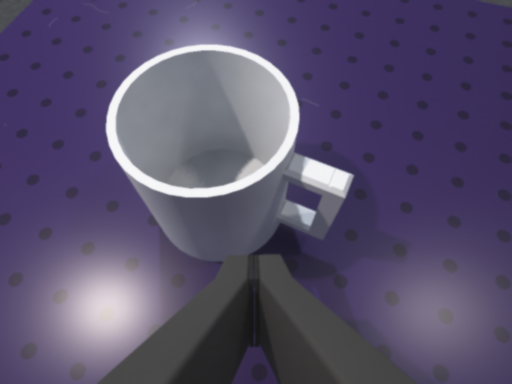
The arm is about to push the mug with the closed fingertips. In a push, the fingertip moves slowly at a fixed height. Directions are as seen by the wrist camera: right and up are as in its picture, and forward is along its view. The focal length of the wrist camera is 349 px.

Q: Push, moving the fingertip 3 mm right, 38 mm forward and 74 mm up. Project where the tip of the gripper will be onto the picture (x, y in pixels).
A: (261, 109)

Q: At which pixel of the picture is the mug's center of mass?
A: (225, 175)

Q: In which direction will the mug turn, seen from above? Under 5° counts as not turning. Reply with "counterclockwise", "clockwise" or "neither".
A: counterclockwise

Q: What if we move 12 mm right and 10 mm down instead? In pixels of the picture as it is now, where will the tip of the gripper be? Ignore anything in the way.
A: (286, 312)

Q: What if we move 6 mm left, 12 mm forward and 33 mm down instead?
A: (240, 359)

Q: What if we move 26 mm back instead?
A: (253, 309)

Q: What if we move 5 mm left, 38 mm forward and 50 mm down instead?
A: (244, 367)

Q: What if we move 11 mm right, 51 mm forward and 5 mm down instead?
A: (275, 268)

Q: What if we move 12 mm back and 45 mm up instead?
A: (252, 161)

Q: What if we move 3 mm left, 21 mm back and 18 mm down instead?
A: (242, 360)
